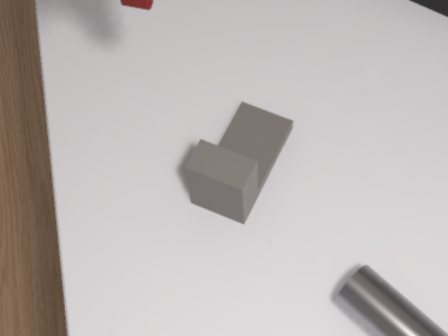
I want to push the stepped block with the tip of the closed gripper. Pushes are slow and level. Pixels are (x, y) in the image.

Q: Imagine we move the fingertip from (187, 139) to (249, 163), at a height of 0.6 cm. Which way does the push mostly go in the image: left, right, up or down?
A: right

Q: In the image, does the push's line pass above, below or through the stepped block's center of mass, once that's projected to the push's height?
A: Above it

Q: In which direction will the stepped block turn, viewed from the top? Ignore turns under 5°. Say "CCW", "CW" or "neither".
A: CW
